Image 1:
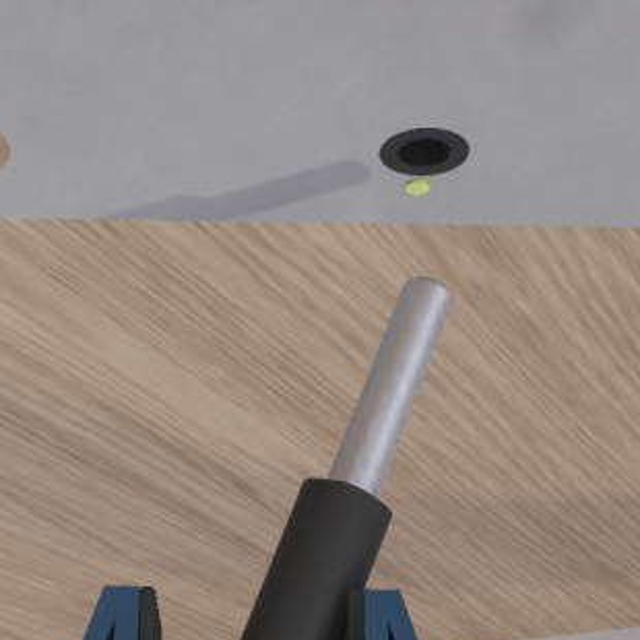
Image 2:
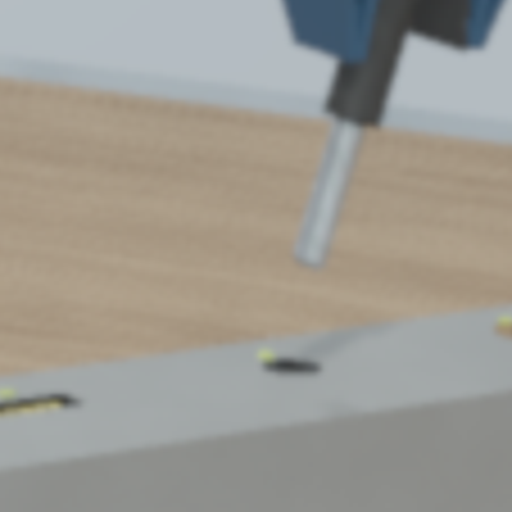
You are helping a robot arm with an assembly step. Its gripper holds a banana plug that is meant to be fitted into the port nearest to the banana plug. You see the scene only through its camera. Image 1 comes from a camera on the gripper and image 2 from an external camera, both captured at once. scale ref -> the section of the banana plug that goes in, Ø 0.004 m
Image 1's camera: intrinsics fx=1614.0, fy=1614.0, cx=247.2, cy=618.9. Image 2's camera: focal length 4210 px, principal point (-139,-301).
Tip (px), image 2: (307,266)
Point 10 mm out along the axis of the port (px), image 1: (426,267)
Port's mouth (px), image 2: (291,366)
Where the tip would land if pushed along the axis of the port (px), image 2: (302,371)
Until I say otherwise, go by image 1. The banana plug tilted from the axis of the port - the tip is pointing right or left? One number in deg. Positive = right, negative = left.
21
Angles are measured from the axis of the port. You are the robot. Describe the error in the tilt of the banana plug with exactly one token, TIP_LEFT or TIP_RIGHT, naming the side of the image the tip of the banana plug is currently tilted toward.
TIP_RIGHT
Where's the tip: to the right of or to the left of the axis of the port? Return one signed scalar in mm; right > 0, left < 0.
0.3
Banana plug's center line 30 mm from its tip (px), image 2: (380,22)
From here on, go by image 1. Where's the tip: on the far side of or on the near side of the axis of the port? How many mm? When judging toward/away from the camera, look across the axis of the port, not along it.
Near side, 2.2 mm
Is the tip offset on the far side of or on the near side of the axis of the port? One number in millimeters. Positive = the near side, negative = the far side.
2.2
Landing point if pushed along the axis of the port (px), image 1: (428,137)
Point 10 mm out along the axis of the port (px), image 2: (295,284)
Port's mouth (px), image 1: (424,152)
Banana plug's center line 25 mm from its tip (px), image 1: (313,585)
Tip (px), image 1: (431,286)
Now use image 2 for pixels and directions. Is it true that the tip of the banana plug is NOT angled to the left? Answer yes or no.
no
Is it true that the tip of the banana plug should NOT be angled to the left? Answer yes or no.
yes
